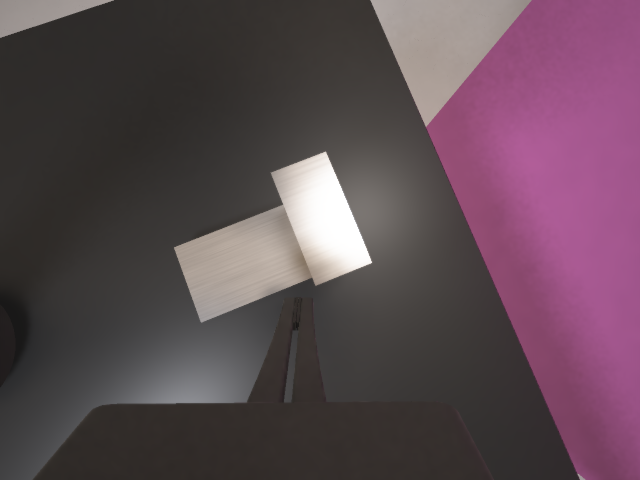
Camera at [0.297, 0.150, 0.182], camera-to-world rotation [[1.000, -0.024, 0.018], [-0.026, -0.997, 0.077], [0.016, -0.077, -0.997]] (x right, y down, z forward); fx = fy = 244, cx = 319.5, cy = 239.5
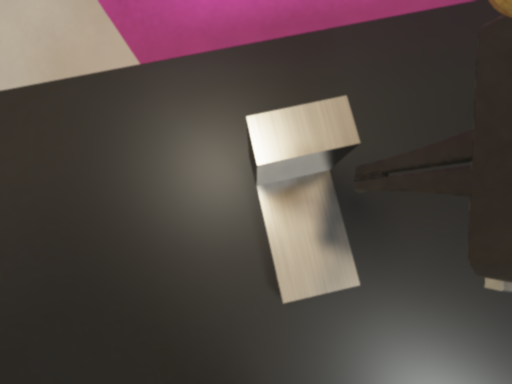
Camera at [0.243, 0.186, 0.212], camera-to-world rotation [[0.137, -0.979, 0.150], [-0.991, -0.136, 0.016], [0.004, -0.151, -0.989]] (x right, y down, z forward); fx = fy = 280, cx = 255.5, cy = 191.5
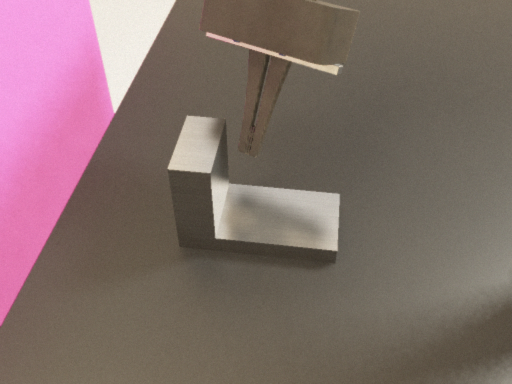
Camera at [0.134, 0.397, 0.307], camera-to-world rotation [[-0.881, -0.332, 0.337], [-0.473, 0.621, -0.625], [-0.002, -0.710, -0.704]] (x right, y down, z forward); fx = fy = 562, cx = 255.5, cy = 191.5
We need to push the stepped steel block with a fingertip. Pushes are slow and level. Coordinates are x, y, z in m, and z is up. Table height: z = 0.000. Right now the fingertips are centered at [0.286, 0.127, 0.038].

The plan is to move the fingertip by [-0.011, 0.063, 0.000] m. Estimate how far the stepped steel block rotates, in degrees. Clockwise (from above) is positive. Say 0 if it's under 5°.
0

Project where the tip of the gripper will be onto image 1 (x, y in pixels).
[279, 194]

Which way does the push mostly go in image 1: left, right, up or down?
up

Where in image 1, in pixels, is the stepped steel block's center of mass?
[290, 241]

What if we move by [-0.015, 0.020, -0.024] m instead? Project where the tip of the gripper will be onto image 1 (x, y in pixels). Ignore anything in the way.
[278, 265]
